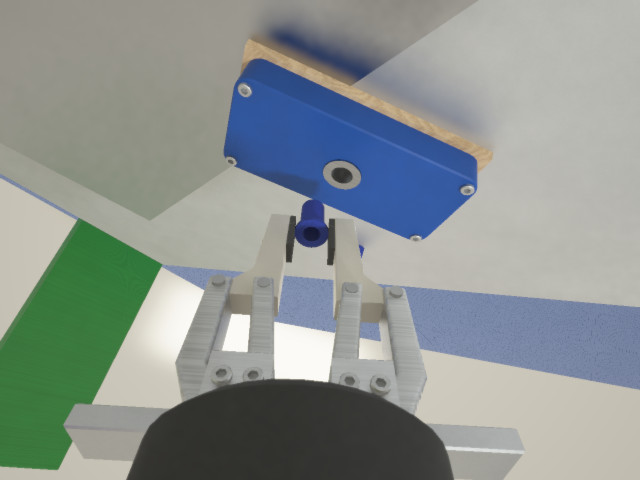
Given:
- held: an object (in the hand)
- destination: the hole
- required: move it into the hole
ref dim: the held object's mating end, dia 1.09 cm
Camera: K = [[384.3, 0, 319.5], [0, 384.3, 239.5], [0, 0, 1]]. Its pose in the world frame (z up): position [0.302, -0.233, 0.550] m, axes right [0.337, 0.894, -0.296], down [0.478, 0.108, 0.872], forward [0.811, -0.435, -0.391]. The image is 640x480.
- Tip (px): (313, 209)
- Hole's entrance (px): (341, 175)
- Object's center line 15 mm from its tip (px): (311, 226)
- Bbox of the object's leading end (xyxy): [301, 199, 324, 218]
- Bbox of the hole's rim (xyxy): [331, 167, 352, 183]
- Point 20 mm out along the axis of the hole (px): (333, 204)
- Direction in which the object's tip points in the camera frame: [0.02, -0.59, 0.81]
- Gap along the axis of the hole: 24.1 mm
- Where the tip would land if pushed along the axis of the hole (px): (324, 174)

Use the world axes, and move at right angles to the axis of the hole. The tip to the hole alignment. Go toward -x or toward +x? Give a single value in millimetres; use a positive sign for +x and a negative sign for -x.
1.8

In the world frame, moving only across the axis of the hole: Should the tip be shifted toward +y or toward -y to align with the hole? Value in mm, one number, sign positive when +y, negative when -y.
8.6

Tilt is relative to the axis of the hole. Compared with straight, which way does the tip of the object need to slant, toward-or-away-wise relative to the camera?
Toward the camera

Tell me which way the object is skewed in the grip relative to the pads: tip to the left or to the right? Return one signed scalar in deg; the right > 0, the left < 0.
0

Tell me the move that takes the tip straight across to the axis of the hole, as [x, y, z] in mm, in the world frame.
[1.8, 8.6, -0.8]

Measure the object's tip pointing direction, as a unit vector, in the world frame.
[0.38, -0.40, -0.83]

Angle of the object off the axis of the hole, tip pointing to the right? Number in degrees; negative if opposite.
-8

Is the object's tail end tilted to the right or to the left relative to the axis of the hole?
Right

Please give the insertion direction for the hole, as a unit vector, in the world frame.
[0.16, -0.12, -0.98]
